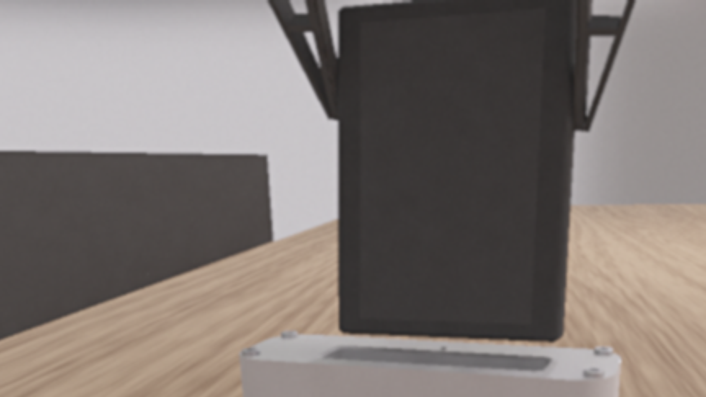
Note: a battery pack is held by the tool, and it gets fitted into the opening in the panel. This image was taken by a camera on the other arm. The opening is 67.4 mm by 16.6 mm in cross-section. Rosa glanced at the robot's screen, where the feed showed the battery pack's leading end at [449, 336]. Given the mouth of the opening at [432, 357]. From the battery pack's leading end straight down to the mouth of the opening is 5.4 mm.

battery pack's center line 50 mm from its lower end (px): [453, 160]
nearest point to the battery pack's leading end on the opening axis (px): [432, 339]
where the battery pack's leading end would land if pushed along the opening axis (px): [449, 354]

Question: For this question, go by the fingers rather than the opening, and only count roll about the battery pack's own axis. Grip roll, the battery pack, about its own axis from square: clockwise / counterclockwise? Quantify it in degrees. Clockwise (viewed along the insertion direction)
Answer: 0°

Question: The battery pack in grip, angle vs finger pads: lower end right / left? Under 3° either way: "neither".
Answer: right

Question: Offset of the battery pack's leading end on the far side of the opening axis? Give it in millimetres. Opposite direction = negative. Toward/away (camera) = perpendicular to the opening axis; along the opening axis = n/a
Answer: +3.2

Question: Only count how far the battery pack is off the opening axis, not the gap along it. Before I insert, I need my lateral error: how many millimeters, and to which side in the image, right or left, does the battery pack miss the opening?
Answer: 4.9 mm, right

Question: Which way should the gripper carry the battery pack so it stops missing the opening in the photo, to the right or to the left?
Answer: It should carry it to the left.

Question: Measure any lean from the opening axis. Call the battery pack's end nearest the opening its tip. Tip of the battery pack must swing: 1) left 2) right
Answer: 2

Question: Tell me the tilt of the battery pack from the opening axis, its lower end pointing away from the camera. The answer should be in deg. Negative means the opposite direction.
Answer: -7
